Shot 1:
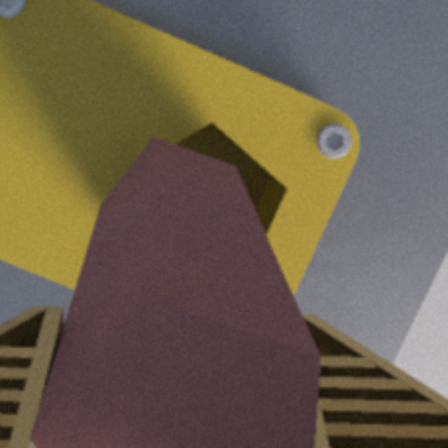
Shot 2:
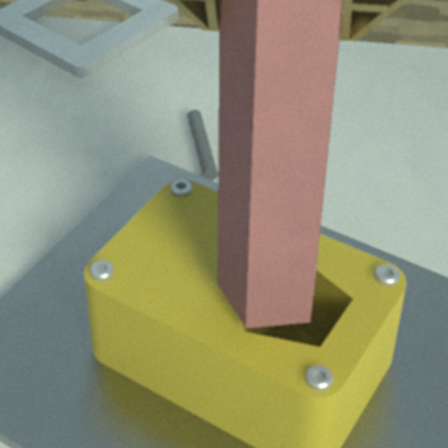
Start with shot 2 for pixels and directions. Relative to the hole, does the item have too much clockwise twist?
No.
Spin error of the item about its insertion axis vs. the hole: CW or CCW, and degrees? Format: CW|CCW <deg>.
CCW 21
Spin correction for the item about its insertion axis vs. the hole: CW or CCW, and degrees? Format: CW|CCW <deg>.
CW 21
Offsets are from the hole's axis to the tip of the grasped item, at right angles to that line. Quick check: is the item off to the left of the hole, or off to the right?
It's off to the left.
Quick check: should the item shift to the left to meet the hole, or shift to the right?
It should shift to the right.
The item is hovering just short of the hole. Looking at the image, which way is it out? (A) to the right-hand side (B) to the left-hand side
B
